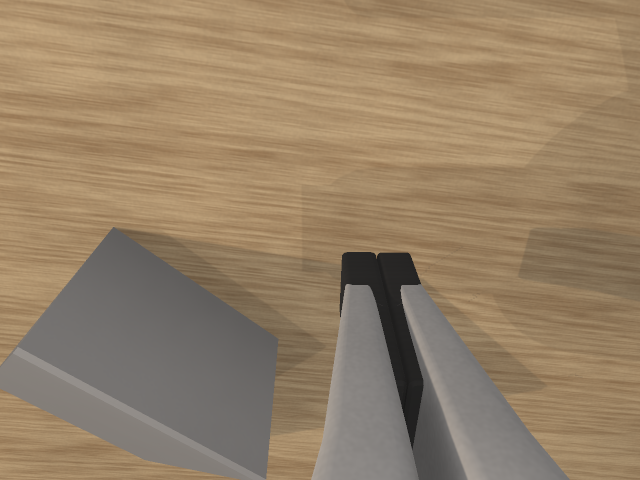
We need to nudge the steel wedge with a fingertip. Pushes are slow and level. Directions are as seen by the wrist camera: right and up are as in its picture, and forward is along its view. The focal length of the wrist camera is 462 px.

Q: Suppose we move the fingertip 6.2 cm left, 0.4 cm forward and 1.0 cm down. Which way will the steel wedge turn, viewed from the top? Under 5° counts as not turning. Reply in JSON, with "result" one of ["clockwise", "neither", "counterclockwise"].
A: {"result": "counterclockwise"}

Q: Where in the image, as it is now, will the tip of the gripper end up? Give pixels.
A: (91, 327)

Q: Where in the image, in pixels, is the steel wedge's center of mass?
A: (135, 376)

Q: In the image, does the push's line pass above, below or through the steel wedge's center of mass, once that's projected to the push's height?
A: Above it

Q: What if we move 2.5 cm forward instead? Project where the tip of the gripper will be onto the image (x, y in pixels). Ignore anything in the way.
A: (362, 273)

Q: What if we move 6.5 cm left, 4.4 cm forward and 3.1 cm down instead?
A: (144, 370)

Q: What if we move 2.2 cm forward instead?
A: (363, 274)
